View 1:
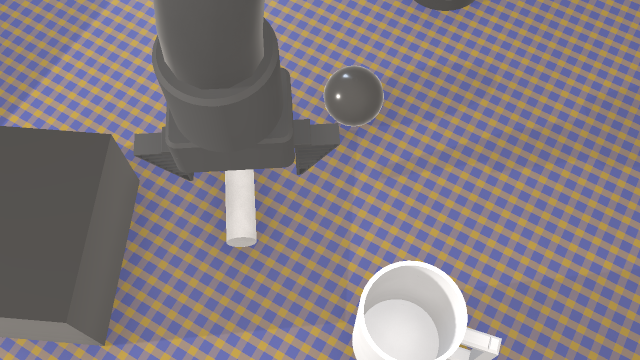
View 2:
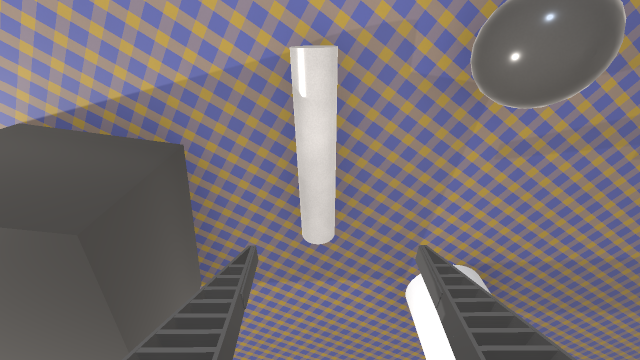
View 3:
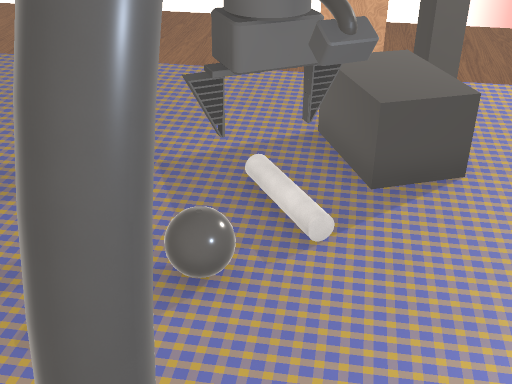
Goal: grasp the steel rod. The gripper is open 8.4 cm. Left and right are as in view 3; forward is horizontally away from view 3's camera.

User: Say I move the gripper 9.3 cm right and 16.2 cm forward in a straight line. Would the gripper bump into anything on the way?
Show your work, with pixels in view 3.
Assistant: Path of the gripper's tip: (264, 127) to (343, 72)
Height above the table: 7.3 cm to 7.3 cm
After 7.5 cm, a finger hits the box at (351, 79).
Answer: Yes
